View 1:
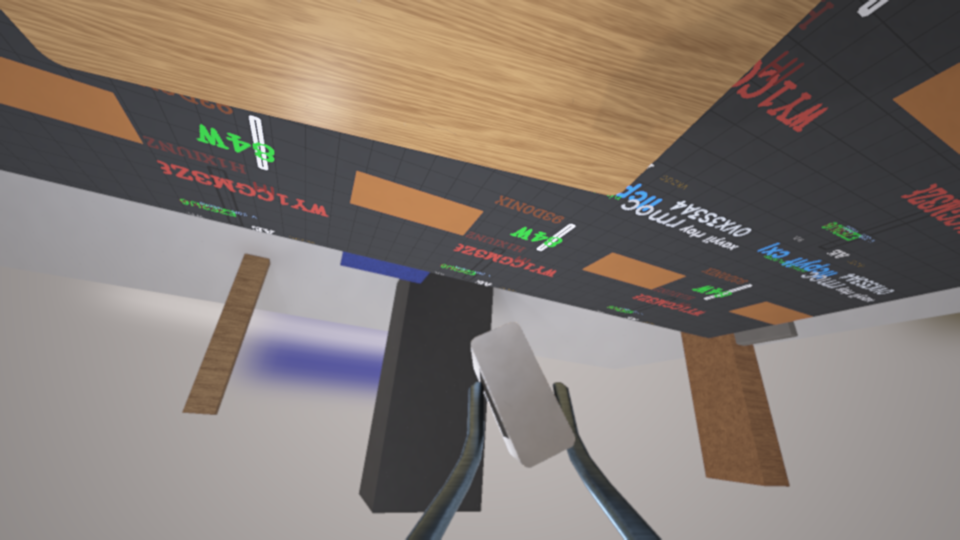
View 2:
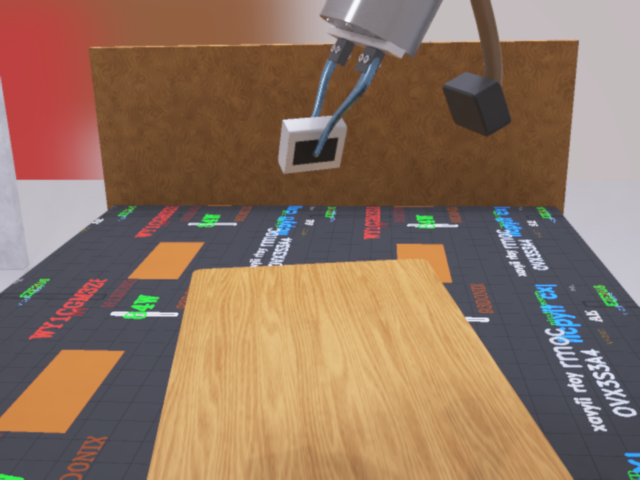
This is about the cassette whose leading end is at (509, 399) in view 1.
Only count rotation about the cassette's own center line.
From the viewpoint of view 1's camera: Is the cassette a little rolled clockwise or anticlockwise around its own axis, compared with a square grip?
Anticlockwise
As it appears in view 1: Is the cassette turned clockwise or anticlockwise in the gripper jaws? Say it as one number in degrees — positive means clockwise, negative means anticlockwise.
-24
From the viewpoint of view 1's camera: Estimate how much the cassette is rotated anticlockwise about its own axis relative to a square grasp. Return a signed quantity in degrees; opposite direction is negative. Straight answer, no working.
24
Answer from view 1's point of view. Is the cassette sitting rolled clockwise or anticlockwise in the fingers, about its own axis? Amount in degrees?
24° anticlockwise
